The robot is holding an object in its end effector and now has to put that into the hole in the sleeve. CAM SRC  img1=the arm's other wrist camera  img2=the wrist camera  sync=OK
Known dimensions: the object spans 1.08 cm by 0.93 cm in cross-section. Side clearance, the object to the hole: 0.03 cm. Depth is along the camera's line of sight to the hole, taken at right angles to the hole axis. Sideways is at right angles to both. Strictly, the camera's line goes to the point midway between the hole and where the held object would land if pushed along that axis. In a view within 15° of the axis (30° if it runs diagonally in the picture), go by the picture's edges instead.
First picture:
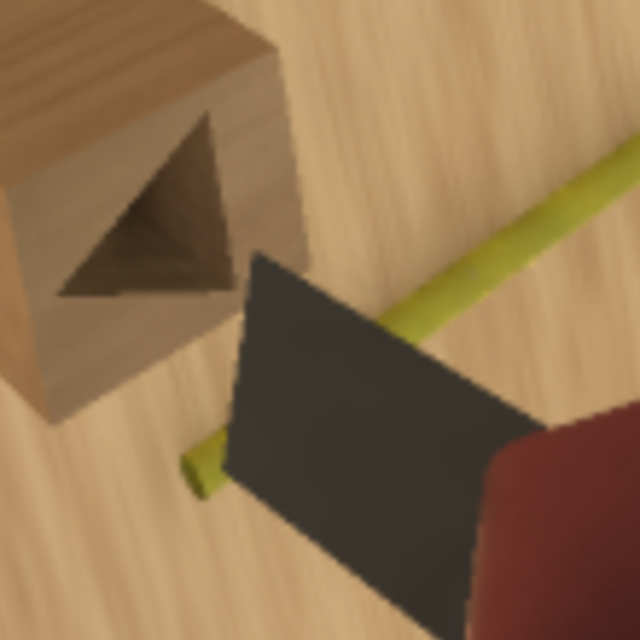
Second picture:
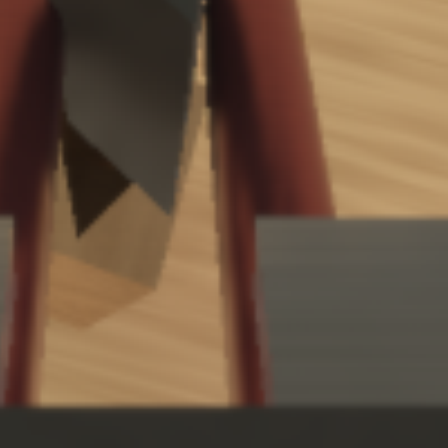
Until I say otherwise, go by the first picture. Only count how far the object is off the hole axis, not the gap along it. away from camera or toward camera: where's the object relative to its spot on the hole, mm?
away from camera, 2 mm

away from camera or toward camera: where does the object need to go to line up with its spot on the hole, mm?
toward camera, 2 mm

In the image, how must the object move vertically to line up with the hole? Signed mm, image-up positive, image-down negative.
+1 mm

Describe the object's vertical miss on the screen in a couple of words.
Too far down

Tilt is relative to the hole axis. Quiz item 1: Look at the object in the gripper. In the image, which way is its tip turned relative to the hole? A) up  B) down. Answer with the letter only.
B

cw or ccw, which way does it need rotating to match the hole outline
cw

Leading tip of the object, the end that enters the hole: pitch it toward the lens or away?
Toward the lens
